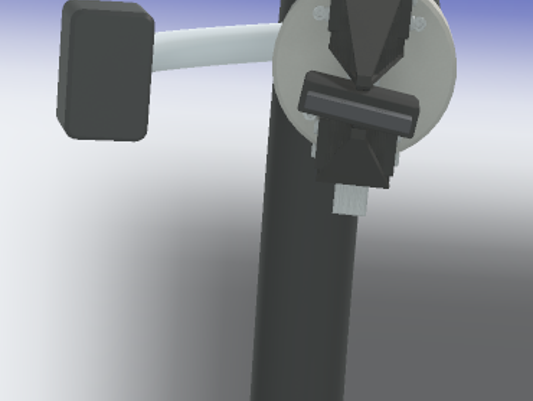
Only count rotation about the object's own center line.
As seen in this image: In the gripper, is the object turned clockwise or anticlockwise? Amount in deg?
7.9° clockwise
